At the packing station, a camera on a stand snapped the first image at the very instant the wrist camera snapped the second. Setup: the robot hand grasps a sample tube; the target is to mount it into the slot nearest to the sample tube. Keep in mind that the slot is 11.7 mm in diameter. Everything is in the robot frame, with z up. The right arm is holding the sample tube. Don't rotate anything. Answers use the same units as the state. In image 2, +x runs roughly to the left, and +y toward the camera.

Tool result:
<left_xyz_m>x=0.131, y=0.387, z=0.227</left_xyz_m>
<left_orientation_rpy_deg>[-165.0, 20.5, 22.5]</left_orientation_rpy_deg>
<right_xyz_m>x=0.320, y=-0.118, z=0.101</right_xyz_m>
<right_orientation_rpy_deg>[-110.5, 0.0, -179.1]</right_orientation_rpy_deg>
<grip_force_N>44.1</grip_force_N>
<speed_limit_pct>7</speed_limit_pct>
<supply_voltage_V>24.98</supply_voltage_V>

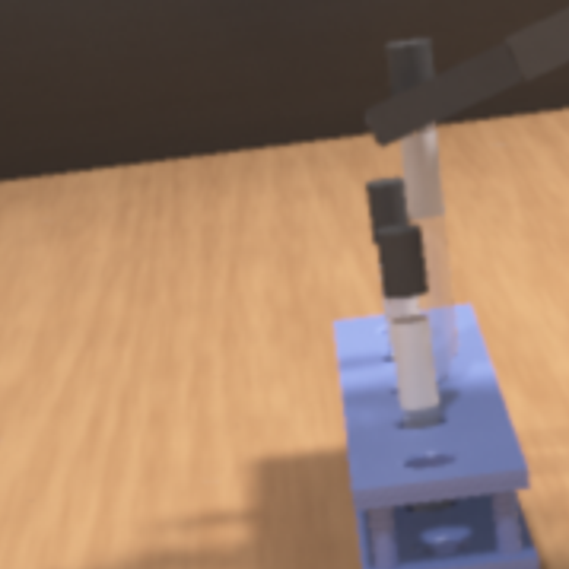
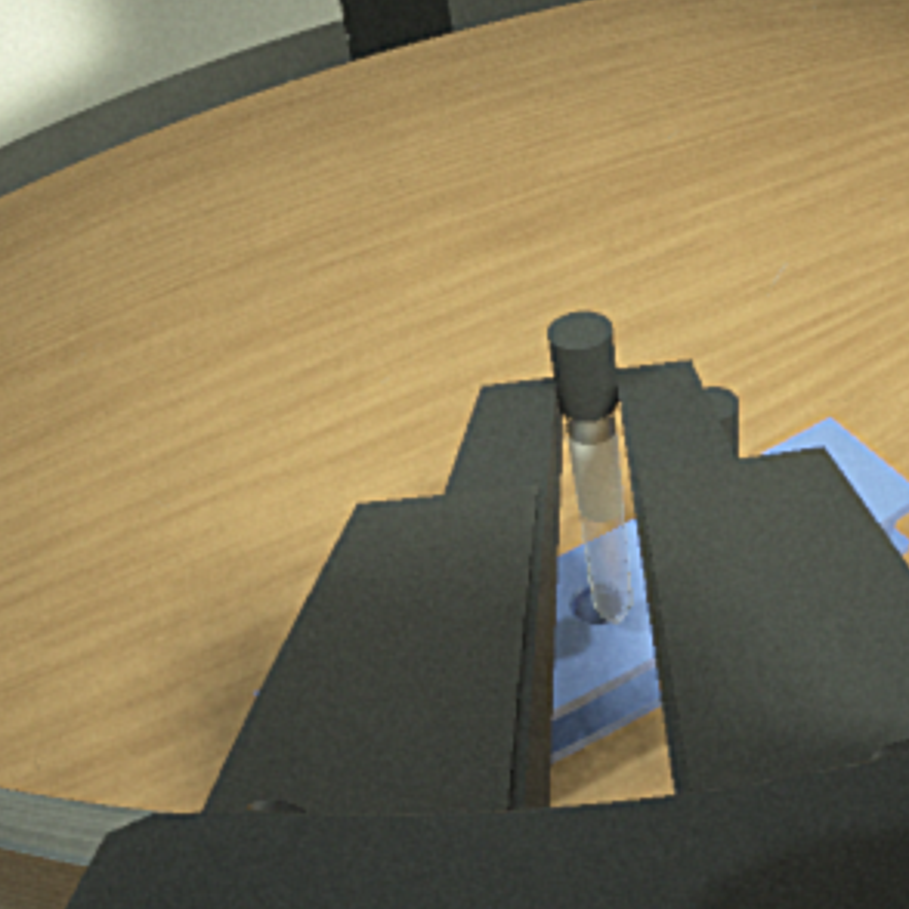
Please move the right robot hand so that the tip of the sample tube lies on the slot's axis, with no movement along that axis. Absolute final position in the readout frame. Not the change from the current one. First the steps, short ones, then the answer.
Now at x=0.320, y=-0.118, z=0.101
Move by x=0.004, y=-0.007, z=0.000
x: 0.320 + 0.004 = 0.324
y: -0.118 - 0.007 = -0.125
z: 0.101 + 0.000 = 0.101
So: x=0.324, y=-0.125, z=0.101
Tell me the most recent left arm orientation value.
[-165.0, 20.5, 22.5]
